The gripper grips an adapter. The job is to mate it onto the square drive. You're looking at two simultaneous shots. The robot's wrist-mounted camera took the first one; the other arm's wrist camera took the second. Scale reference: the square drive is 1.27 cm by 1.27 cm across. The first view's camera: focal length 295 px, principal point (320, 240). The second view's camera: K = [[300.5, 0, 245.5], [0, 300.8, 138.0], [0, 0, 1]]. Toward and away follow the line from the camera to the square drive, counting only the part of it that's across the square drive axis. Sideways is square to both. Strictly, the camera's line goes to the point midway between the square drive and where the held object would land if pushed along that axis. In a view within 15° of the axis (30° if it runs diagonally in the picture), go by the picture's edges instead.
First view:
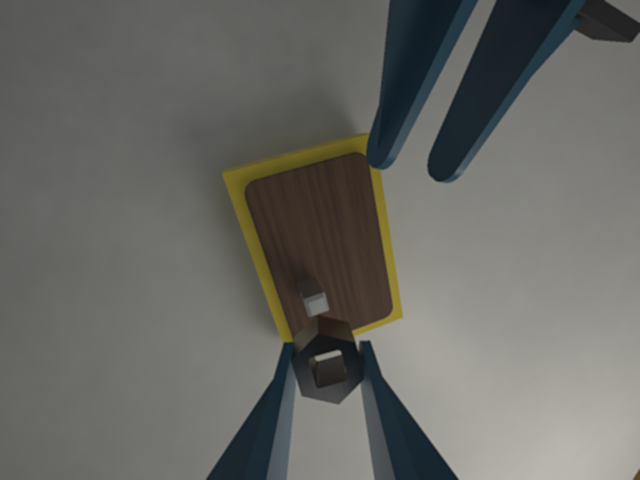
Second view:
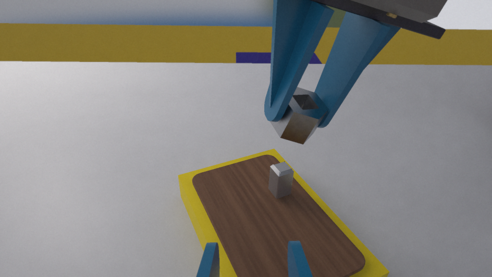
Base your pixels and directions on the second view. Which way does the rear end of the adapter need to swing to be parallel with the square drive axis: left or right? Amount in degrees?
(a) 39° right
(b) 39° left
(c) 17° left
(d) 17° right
c
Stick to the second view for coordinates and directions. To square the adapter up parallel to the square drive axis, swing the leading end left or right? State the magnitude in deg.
Right, 17°
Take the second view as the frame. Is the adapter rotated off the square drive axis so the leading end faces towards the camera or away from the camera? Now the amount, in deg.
Away, 8°
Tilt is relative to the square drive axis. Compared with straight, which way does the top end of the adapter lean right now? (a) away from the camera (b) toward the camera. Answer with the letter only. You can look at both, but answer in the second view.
b
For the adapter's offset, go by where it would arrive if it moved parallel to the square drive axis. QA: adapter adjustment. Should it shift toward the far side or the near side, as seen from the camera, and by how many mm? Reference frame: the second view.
Near side, 3 mm
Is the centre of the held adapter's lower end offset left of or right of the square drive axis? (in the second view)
Right
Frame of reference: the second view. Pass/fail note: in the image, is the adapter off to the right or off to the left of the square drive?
Off to the right
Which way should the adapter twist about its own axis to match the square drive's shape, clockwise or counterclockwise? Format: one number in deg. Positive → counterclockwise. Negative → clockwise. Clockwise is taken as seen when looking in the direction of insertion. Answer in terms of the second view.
0
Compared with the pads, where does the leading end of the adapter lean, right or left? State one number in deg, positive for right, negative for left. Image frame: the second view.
2
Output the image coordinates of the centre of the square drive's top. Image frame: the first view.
(317, 306)
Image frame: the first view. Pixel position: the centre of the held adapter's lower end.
(326, 344)
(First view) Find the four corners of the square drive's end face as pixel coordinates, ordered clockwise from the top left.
(306, 302), (323, 295), (328, 311), (310, 317)
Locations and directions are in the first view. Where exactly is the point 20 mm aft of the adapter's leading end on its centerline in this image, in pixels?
(328, 366)
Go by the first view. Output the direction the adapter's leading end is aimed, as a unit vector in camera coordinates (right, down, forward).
[-0.03, -0.09, 1.00]
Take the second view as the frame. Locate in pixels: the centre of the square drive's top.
(282, 166)
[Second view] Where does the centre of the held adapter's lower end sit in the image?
(291, 127)
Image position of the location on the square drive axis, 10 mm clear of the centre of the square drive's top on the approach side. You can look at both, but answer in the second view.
(283, 155)
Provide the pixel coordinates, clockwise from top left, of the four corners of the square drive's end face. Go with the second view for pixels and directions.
(272, 164), (284, 160), (292, 169), (279, 173)
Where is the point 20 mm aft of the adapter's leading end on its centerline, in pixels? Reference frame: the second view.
(304, 104)
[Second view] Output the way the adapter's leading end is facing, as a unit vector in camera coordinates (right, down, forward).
[-0.28, 0.67, 0.68]
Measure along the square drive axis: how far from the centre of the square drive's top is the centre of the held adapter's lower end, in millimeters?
31 mm
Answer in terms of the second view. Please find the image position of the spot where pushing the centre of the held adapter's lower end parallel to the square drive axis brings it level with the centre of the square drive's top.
(286, 164)
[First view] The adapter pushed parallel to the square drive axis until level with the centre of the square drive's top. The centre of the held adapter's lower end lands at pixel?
(311, 309)
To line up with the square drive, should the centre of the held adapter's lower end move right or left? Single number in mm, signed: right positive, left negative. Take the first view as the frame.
4
